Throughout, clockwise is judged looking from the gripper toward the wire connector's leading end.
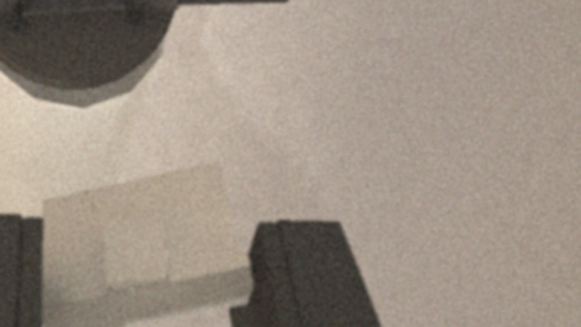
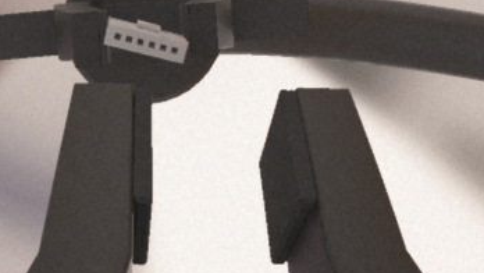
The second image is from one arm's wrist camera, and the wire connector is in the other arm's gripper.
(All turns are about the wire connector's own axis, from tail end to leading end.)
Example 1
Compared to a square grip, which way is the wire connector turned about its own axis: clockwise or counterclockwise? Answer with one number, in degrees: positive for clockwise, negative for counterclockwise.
-19

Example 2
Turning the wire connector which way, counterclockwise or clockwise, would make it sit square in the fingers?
clockwise

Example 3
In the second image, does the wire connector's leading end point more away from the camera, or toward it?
toward
